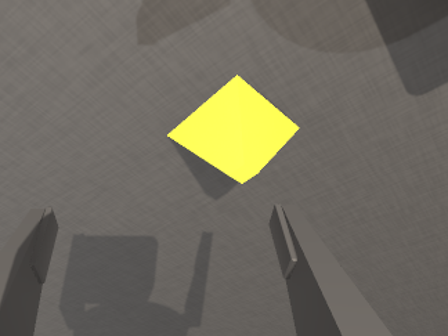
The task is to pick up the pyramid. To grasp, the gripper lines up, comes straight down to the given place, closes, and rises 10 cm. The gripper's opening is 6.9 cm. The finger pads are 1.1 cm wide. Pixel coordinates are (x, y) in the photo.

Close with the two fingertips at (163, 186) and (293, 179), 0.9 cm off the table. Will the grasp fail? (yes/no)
yes
